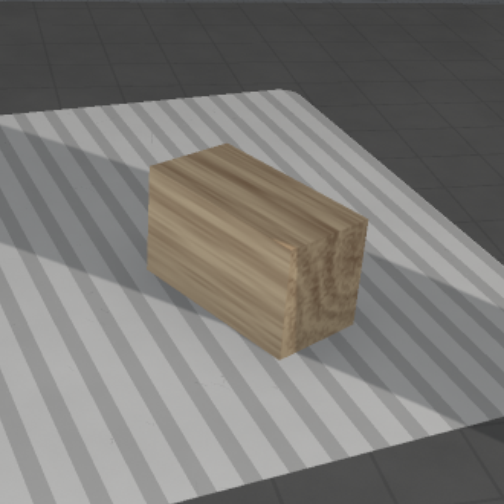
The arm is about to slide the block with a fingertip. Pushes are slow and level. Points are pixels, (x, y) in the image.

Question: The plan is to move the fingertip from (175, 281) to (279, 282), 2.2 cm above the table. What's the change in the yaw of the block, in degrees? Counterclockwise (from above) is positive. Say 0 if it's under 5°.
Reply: 30
